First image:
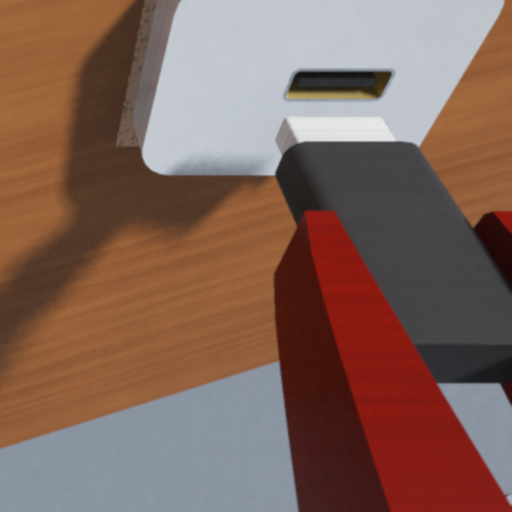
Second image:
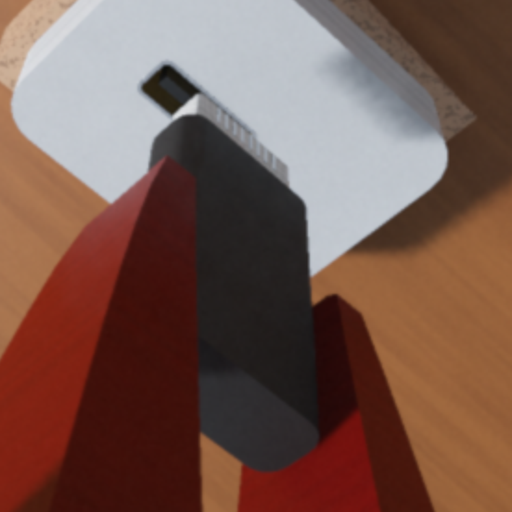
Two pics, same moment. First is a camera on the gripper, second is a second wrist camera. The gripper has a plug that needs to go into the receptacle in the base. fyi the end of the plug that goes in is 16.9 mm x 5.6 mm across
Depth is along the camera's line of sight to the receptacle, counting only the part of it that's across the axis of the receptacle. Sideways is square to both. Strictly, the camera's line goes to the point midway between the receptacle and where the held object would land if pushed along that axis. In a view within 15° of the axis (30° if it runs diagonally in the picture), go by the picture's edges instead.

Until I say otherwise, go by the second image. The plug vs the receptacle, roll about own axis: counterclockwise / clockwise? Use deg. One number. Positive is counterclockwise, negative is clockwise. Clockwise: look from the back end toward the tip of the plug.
0
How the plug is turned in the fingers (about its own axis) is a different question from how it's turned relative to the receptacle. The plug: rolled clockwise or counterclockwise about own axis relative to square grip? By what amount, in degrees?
0°
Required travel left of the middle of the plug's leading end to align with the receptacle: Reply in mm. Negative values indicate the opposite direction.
4.9
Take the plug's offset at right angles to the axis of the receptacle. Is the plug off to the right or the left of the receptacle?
It's off to the right.
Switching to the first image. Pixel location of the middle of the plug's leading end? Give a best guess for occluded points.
[327, 129]
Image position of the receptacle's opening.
[338, 85]
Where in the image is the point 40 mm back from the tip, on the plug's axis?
[428, 313]
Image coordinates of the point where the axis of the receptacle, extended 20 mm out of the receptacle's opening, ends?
[383, 158]
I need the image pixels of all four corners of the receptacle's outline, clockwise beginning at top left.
[296, 71], [393, 71], [379, 98], [284, 98]
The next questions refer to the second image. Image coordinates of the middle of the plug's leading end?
[231, 142]
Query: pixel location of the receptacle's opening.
[197, 112]
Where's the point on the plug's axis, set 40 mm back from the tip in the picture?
[222, 345]
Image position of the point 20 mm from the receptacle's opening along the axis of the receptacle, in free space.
[189, 193]
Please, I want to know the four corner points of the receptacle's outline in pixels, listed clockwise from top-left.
[138, 87], [166, 61], [255, 137], [226, 161]
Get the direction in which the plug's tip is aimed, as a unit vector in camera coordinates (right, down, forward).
[0.08, -0.52, 0.85]
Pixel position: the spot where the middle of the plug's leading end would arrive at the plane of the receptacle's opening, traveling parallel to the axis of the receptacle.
[232, 112]
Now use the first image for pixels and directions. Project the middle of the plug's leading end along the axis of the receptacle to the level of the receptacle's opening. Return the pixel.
[311, 101]
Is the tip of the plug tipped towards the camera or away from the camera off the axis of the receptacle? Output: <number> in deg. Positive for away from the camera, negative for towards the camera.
0
